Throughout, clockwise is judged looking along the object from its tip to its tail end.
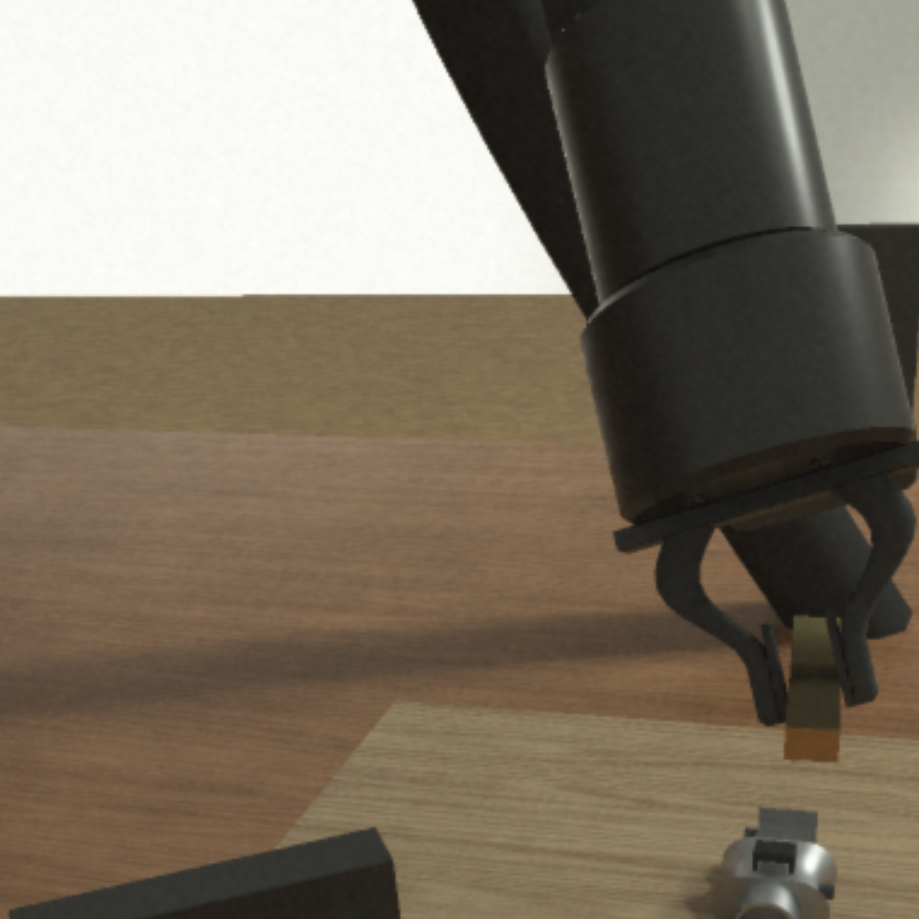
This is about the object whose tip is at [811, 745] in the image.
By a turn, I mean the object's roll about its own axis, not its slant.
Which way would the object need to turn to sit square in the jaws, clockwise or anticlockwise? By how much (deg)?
18.3° anticlockwise
